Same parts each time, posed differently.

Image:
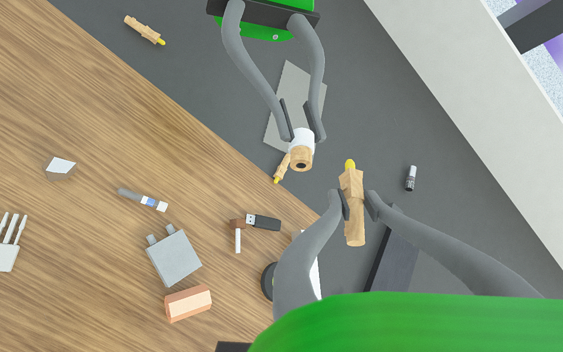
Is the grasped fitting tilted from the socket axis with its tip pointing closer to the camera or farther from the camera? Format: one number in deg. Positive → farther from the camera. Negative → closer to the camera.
0

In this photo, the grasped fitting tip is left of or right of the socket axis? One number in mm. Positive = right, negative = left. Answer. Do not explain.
29.1

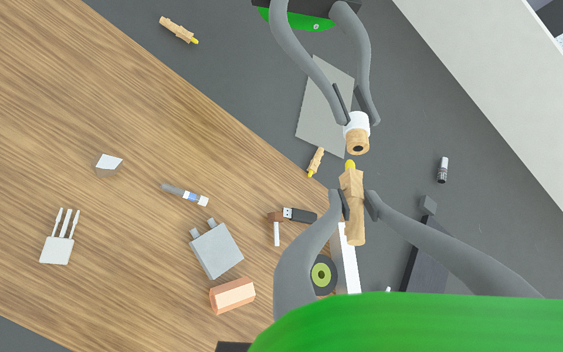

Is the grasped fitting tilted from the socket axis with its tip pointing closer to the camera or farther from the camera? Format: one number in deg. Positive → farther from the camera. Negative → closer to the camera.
1

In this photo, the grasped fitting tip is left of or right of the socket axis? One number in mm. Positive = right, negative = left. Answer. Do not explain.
-5.6

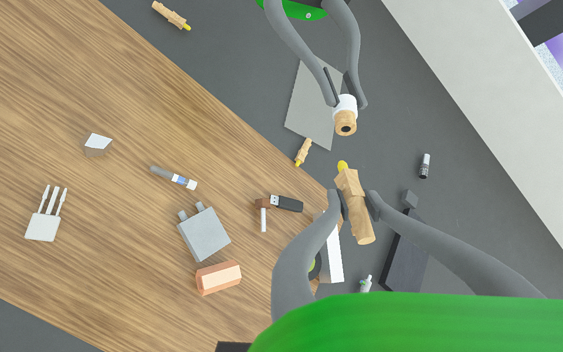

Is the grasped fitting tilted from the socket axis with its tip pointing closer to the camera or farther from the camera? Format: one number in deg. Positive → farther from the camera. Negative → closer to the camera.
2

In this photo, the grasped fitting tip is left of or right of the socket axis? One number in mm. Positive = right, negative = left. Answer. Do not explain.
-4.2

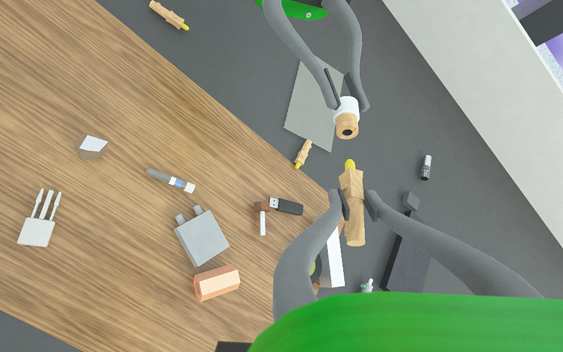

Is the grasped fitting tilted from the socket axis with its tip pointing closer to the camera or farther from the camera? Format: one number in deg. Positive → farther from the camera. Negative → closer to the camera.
0

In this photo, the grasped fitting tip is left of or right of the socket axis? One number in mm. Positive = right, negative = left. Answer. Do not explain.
0.0

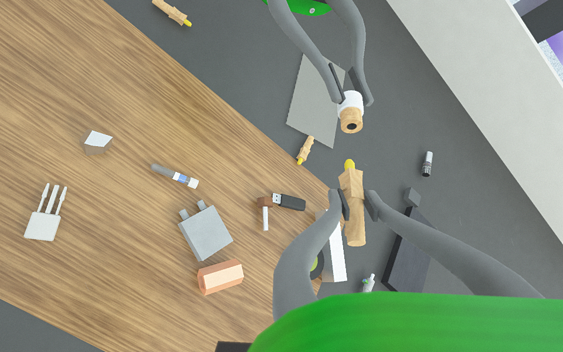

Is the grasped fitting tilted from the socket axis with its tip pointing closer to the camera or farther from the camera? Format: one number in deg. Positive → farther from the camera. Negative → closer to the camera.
0

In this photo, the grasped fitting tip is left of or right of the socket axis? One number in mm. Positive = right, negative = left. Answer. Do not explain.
-3.2

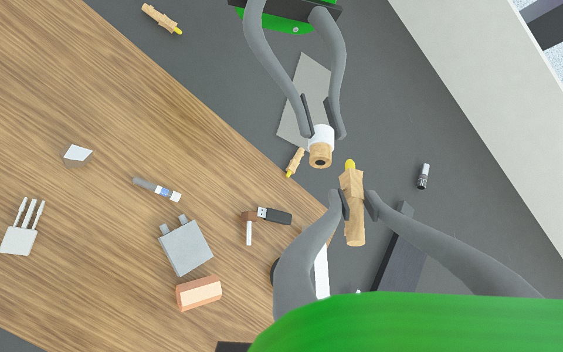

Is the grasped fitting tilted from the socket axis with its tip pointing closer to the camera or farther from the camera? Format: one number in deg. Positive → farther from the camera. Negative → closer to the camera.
1

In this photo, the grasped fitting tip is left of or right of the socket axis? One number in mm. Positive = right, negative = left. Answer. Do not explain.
17.3

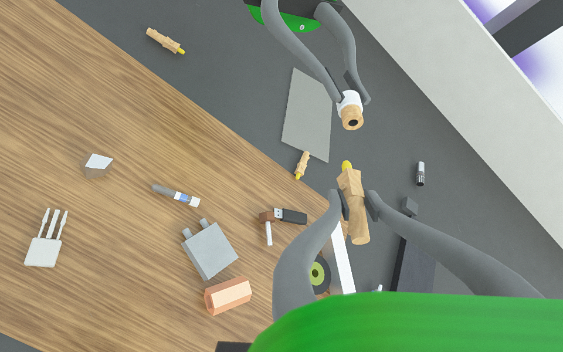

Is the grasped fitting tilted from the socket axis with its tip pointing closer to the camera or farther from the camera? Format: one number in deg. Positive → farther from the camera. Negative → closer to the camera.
0

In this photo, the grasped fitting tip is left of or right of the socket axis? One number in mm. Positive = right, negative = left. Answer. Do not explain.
-9.4

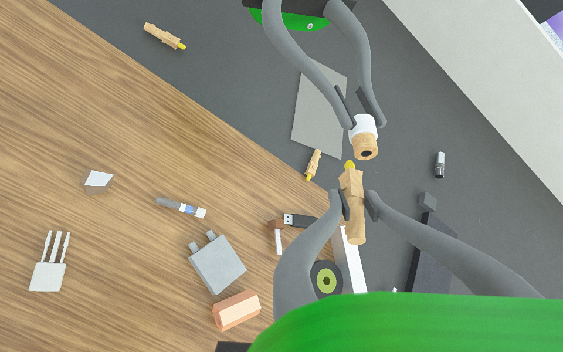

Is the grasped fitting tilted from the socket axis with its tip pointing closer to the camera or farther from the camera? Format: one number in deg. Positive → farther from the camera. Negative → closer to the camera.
5

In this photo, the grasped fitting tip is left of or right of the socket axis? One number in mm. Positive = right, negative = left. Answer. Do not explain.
-10.3
